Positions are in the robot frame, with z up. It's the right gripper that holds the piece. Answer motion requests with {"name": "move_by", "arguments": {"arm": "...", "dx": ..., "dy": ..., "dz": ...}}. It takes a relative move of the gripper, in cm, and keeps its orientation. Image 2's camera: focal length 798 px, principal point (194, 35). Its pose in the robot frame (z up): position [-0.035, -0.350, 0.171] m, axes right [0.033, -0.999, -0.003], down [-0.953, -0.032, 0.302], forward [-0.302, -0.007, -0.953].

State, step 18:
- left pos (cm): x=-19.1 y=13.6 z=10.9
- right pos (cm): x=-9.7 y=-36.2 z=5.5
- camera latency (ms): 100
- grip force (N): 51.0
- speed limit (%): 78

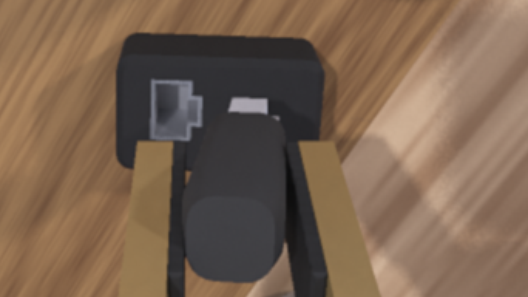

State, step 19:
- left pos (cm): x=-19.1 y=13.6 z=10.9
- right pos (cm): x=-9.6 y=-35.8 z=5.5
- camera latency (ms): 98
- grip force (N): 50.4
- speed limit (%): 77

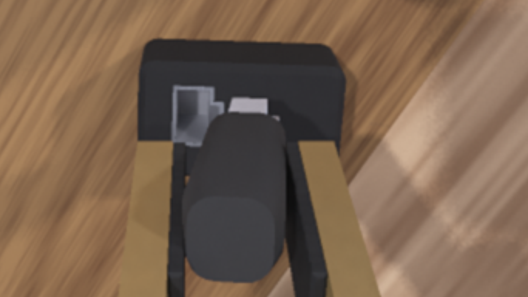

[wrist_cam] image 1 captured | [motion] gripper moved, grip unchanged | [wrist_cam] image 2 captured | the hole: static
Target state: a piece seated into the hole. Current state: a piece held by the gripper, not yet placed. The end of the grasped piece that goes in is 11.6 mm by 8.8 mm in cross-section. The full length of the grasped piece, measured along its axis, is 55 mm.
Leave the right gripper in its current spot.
{"name": "move_by", "arguments": {"arm": "right", "dx": 0.0, "dy": 0.0, "dz": 0.0}}
